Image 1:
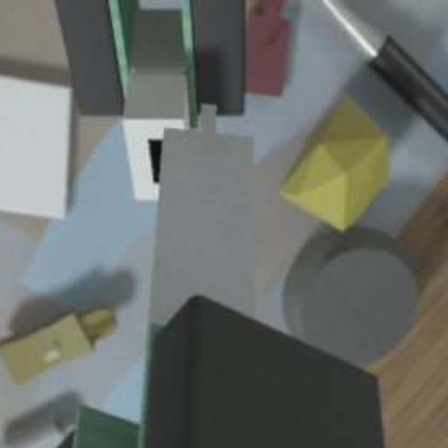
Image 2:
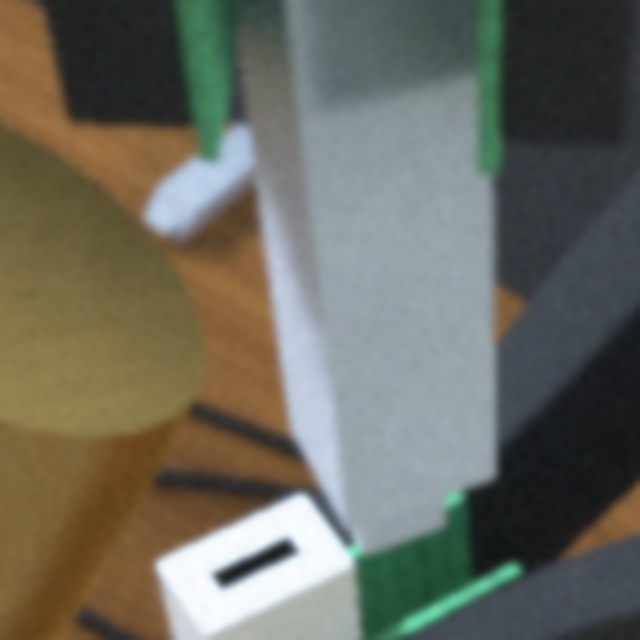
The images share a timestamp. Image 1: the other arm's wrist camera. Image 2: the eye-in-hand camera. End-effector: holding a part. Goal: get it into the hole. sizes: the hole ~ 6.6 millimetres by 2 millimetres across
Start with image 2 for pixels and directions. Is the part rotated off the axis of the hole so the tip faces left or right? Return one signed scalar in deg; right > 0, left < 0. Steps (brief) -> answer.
Tip at (399, 533)
30 mm back along its center line: (369, 155)
If it were straight, that would be at (375, 155)
The difference has a component of 5.7 px left
At about 18.3 px/mm, that's 5.7 / 18.3 = 0.3 mm
Its rear end leans asin(0.3 / 30) = 1° that way, so its tip points right
Final answer: 1
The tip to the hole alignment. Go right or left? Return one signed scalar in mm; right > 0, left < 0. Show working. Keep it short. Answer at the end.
Tip at (399, 533), hole at (255, 563)
Gap along the axis ≈ 4.6 mm
Pushed straight in, it lands at (402, 578)
Its miss has a component of 144.4 px right
Scale that way ≈ 14.18 px/mm
Offset = 144.4 / 14.18 = 10.2 mm
Final answer: -10.2
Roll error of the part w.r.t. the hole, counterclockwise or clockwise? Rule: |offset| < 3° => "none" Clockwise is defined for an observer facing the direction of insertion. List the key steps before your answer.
Across its tip, its midline runs from (357, 548) to (441, 518)
Matched to the hole, that would run from (360, 552) to (438, 514)
So it's rolled about 7° clockwise
Final answer: Clockwise
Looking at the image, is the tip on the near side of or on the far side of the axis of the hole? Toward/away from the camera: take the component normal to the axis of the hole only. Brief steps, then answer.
Image 2: tip at (399, 533), hole at (255, 563)
Image 1: tip at (206, 128), hole at (158, 161)
Let g be the gap along the axis, d the offset away from image 2's camera, and s the offset to the right in image 2
s ≈ 10.2 mm
In image 2 it looks 0.7 mm out along the axis: 0.65 g + 0.76 d - 0.04 s = 0.7
In image 1 it looks 5.1 mm across the axis (right is positive): -0.97 d + 0.26 s = 5.1
Solving: g = 4.7 mm, d = -2.5 mm
Final answer: Near side
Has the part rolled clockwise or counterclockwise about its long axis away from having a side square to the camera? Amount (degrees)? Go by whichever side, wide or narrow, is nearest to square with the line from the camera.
20° counterclockwise
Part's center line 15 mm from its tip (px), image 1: (203, 224)
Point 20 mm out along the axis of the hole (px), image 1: (149, 281)
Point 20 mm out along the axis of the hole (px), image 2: (219, 344)
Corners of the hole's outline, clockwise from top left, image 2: (207, 572), (289, 534), (303, 553), (221, 592)
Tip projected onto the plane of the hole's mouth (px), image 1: (207, 102)
